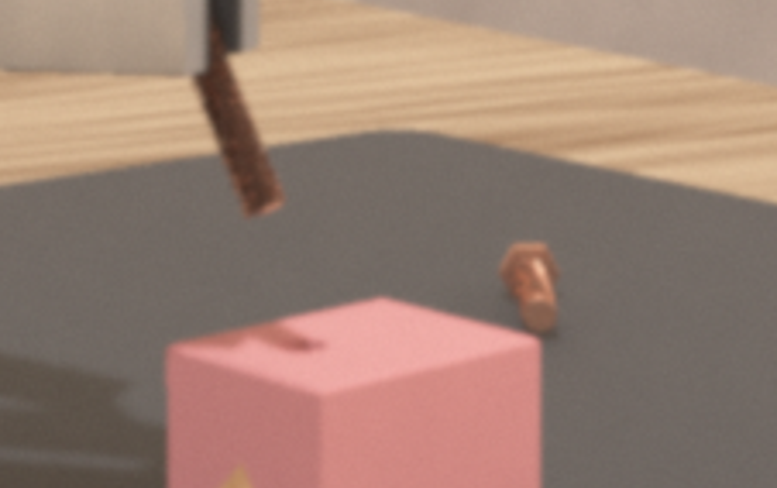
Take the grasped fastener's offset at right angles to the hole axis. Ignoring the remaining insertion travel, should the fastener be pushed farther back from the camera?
Yes.

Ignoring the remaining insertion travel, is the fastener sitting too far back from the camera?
No.

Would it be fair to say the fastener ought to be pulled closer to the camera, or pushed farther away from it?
pushed

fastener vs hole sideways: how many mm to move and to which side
3.7 mm, right

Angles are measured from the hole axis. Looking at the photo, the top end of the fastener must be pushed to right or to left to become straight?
right

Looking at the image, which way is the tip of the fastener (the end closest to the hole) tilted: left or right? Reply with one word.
right
